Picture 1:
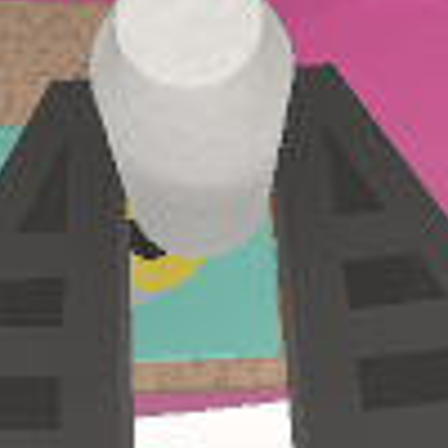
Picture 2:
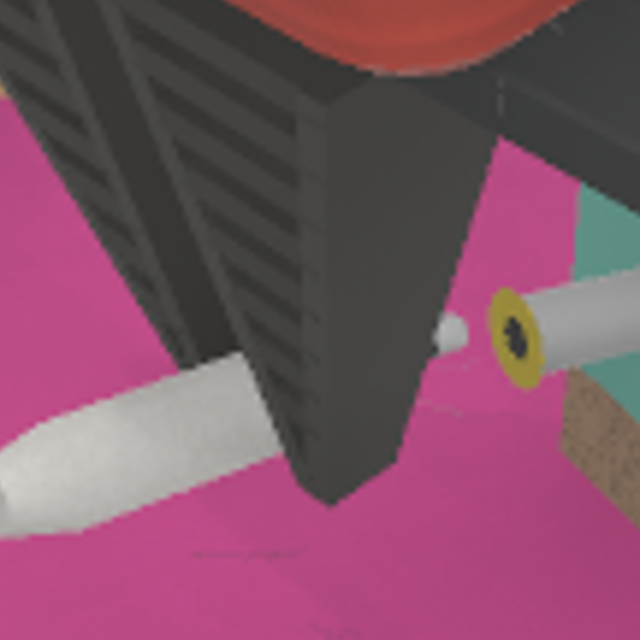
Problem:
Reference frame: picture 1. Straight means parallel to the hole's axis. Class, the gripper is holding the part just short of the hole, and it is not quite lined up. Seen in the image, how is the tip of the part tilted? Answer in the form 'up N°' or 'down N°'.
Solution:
up 2°
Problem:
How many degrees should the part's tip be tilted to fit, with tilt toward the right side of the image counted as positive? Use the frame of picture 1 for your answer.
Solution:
-12°
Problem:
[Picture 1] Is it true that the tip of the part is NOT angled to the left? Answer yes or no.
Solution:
yes
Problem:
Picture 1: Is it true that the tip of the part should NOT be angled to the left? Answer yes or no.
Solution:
no
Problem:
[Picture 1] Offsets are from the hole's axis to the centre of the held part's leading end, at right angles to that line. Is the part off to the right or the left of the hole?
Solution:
It's off to the right.
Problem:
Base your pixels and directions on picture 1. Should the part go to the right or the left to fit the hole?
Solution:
It should go to the left.
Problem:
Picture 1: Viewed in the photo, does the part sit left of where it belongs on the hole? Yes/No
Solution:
No
